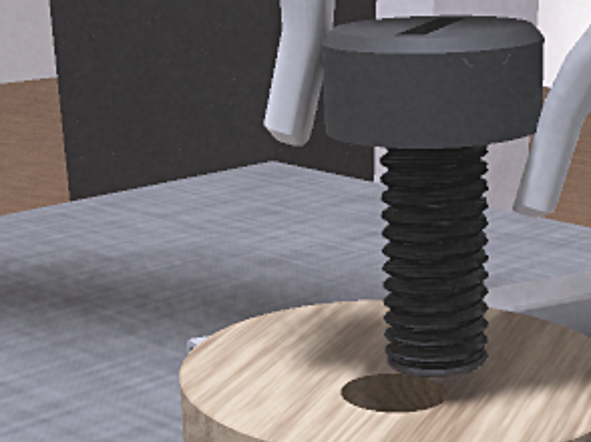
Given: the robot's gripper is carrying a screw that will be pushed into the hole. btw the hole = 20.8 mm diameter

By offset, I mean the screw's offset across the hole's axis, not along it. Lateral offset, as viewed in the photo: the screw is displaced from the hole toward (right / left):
Right
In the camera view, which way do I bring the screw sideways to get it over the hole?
To the left
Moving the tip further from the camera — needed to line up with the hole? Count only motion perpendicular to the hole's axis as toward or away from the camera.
no
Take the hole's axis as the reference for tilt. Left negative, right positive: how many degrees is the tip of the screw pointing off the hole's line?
3°
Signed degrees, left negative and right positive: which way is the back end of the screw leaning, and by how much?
-3°
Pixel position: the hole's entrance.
[394, 392]
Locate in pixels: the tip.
[436, 361]
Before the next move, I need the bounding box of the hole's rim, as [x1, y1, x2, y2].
[340, 373, 447, 412]
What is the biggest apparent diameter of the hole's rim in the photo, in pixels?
107
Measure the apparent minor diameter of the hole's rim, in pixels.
39
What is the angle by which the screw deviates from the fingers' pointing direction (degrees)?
16
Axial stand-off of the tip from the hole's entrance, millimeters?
6 mm
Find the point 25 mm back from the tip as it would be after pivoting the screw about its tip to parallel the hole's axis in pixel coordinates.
[441, 231]
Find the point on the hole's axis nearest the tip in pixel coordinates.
[394, 365]
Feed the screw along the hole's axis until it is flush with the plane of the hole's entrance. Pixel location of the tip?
[435, 388]
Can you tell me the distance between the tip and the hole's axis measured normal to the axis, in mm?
8
